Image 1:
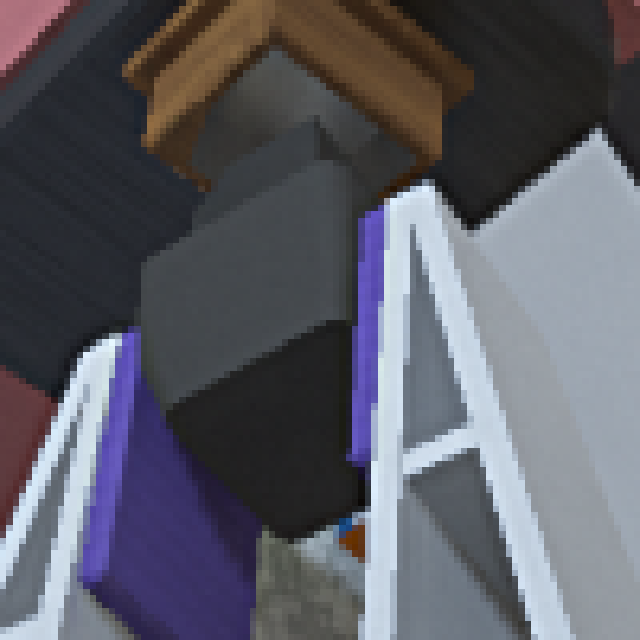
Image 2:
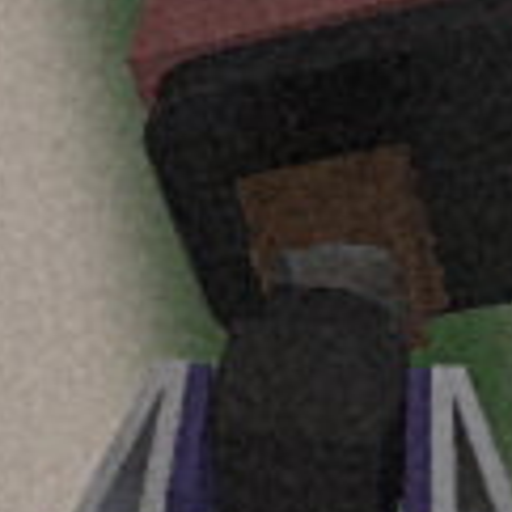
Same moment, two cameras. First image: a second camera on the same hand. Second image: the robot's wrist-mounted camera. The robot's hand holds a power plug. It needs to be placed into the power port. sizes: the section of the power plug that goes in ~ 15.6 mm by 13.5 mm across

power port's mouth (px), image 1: (292, 154)
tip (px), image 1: (298, 220)
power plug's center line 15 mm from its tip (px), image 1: (306, 334)
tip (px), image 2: (332, 343)
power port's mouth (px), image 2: (341, 300)
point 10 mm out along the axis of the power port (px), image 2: (338, 353)
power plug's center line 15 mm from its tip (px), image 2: (313, 427)
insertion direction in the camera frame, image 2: [0.00, -0.68, 0.73]
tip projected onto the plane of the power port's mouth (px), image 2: (335, 296)
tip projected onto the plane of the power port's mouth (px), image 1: (304, 155)
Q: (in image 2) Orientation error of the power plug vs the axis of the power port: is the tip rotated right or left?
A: right
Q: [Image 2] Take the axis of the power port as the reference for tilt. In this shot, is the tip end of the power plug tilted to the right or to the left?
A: It's tilted to the right.
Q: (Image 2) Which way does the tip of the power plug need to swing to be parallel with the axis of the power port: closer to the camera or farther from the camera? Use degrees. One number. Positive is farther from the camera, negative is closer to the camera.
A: -1
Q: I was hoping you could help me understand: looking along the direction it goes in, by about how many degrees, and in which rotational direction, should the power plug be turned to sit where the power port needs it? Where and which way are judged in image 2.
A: 15° counterclockwise
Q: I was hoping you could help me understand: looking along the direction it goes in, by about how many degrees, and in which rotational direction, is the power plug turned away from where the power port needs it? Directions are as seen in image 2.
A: 15° clockwise
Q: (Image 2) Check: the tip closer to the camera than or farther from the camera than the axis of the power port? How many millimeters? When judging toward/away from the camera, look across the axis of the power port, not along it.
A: 0.6 mm closer
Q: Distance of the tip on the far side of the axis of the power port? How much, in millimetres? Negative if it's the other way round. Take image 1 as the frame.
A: 0.0
